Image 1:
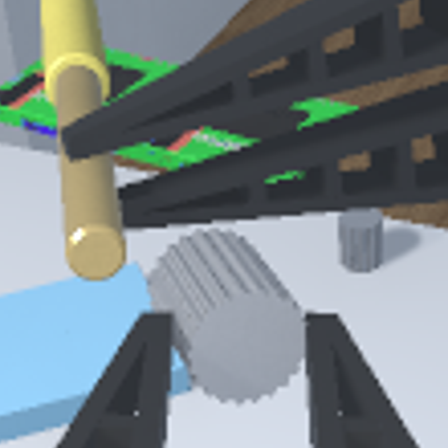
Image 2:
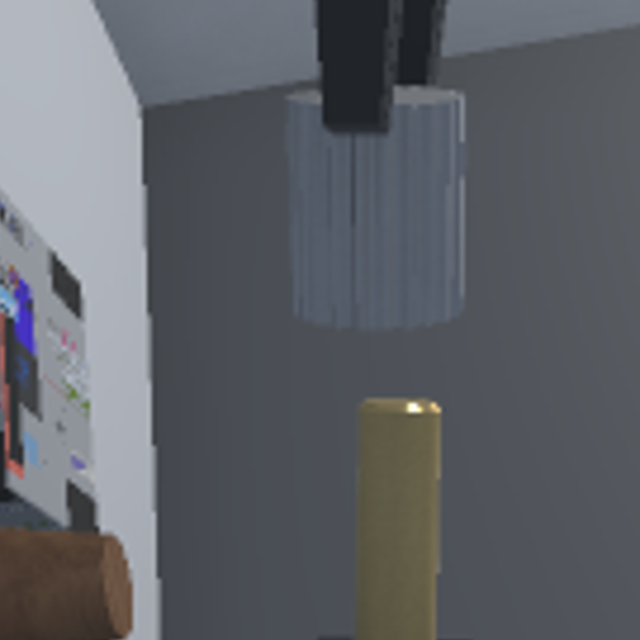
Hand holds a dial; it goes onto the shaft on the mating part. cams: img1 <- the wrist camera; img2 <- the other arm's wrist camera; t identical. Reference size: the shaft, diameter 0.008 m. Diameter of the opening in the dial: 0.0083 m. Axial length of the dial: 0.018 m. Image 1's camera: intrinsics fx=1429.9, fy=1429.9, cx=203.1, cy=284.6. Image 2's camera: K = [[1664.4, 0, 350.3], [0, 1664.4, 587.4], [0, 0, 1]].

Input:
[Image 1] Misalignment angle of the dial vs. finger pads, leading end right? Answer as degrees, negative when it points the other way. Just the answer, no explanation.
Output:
-18
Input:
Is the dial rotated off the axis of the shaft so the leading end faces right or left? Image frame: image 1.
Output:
Left
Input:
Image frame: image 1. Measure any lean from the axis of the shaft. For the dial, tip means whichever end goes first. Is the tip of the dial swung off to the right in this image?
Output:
No.
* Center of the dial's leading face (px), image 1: (205, 282)
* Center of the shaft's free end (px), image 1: (96, 255)
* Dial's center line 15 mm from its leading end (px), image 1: (241, 336)
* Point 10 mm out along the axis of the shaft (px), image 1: (100, 290)
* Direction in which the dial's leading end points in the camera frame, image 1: [-0.28, -0.42, 0.86]
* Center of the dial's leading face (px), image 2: (377, 309)
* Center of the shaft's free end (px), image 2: (399, 401)
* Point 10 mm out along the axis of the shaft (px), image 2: (401, 294)
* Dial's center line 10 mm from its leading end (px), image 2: (377, 191)
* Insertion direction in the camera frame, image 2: [-0.01, 0.97, 0.23]
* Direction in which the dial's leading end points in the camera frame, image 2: [0.01, 0.92, 0.39]
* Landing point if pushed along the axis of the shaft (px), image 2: (375, 418)
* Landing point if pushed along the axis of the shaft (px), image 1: (196, 250)
